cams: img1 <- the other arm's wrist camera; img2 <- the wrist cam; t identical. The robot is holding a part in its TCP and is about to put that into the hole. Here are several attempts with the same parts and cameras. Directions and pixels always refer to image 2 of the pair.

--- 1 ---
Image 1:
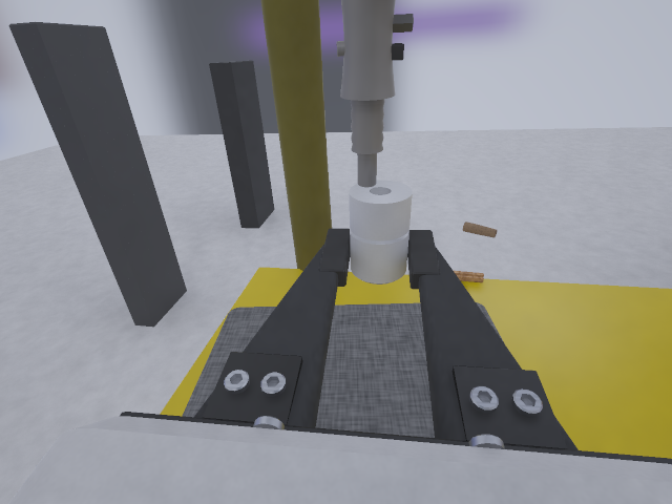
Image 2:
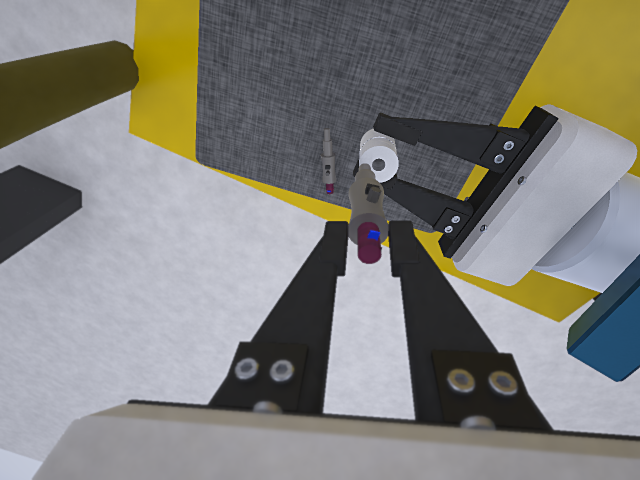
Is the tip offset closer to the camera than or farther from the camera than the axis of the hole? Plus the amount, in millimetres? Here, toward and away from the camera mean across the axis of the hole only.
2 mm farther
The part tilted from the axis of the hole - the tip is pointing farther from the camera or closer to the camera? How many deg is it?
1° closer

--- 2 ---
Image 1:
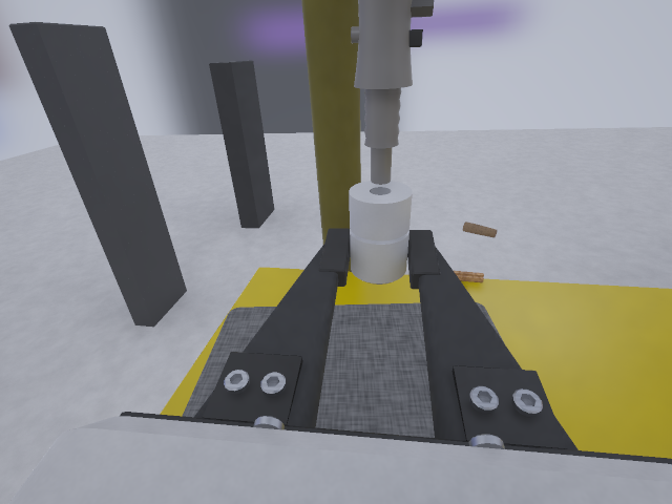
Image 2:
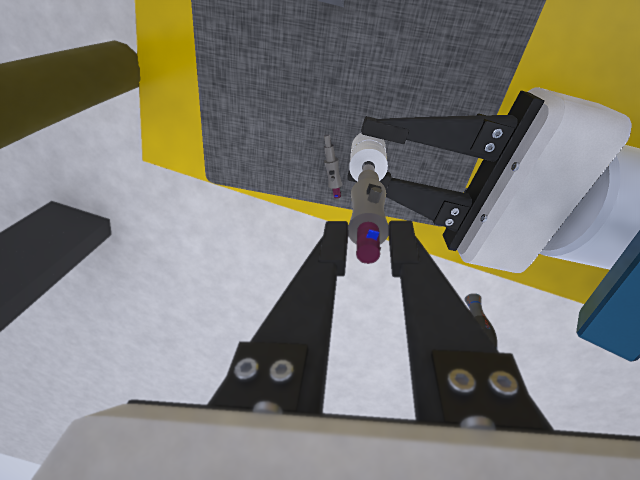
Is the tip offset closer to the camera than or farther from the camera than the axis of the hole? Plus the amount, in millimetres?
0 mm
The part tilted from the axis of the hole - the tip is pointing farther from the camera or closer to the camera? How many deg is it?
0°

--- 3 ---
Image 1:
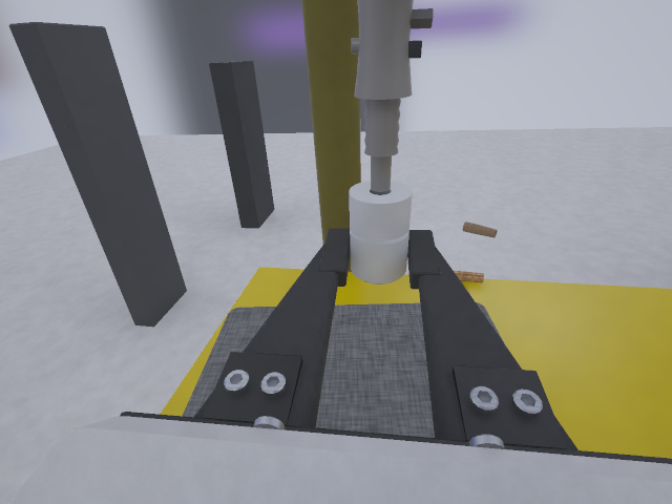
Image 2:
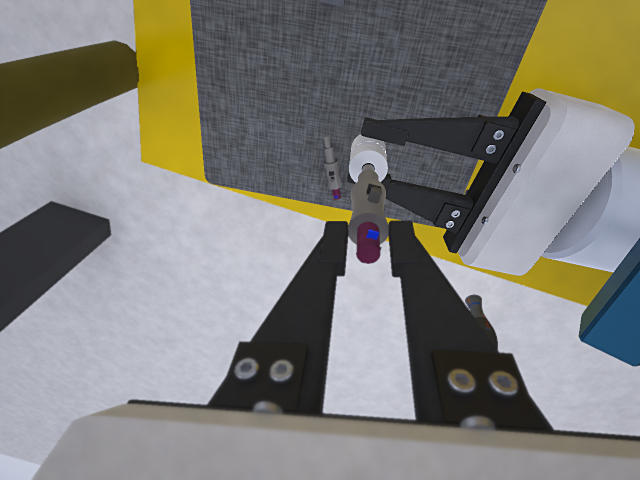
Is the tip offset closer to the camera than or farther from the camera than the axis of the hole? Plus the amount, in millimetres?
0 mm
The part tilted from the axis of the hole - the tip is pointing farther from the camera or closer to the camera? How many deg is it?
0°

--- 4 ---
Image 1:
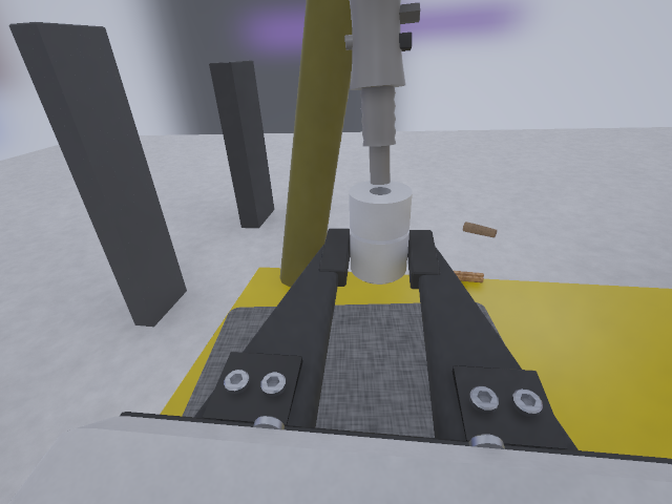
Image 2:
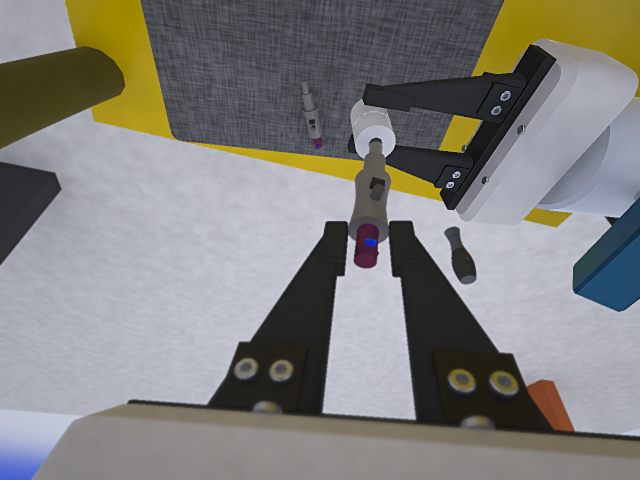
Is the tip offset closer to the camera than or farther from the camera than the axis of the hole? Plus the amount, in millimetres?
0 mm

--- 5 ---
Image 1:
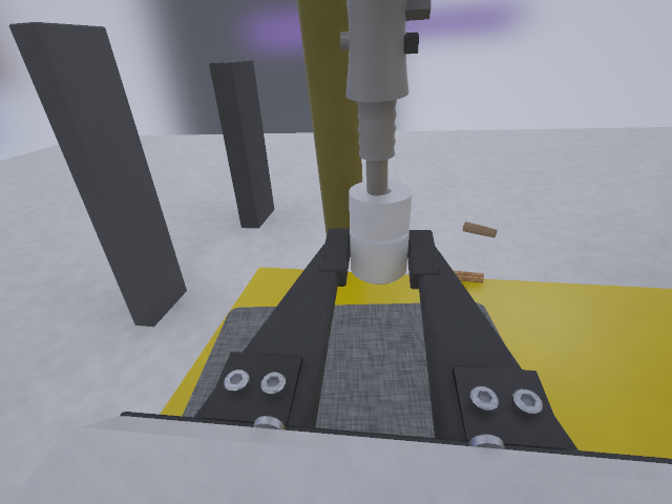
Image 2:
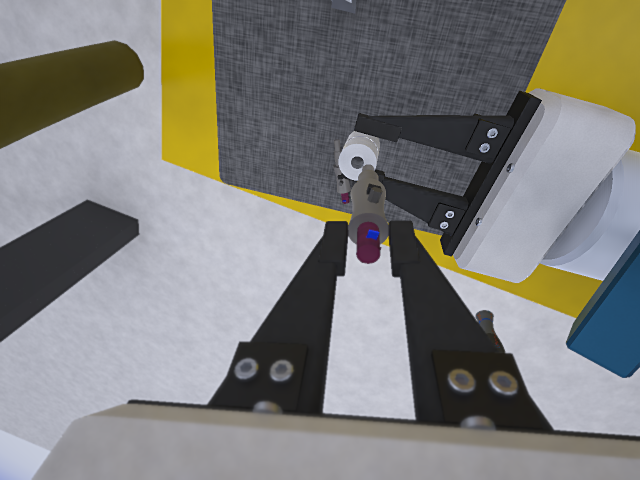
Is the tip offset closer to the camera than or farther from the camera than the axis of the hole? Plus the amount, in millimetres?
1 mm farther
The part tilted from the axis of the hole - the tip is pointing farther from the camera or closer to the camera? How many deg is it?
1° closer
